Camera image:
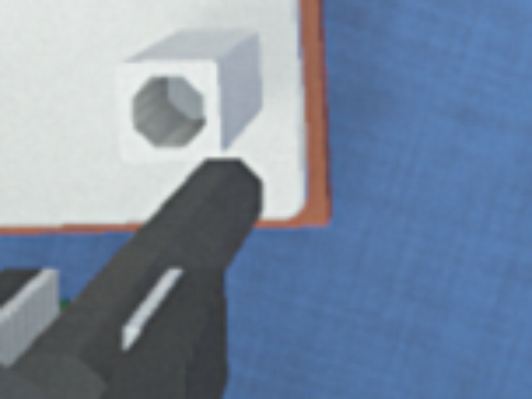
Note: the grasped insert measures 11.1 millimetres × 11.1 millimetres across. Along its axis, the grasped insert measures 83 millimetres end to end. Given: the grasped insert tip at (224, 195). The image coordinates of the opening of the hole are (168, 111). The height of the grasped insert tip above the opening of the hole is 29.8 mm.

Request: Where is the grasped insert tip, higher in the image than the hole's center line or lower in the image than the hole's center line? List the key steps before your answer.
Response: Tip at (224, 195), hole at (168, 111)
Gap along the axis ≈ 29.8 mm
Pushed straight in, it lands at (257, 153)
Its miss has a component of 41.3 px toward the bottom of the picture
Scale that way ≈ 6.13 px/mm
Offset = 41.3 / 6.13 = 6.7 mm
Answer: lower

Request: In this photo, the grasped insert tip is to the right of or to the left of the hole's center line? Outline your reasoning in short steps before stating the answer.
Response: Tip at (224, 195), hole at (168, 111)
Gap along the axis ≈ 29.8 mm
Pushed straight in, it lands at (257, 153)
Its miss has a component of 87.5 px to the right
Scale that way ≈ 6.24 px/mm
Offset = 87.5 / 6.24 = 14.0 mm
Answer: right

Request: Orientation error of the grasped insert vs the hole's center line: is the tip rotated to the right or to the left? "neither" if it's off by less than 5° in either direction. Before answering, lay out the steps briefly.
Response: Tip at (224, 195)
50 mm back along its center line: (141, 301)
If it were straight, that would be at (141, 301)
The difference has a component of 0.0 px to the left
At about 9.34 px/mm, that's 0.0 / 9.34 = 0.0 mm
Its back end leans asin(0.0 / 50) = 0° that way
Answer: neither

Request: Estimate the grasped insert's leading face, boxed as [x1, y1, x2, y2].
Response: [184, 156, 263, 233]

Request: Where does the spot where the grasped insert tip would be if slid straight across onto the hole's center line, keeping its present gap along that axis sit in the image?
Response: (122, 148)

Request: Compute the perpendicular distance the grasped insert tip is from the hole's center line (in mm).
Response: 15.6 mm
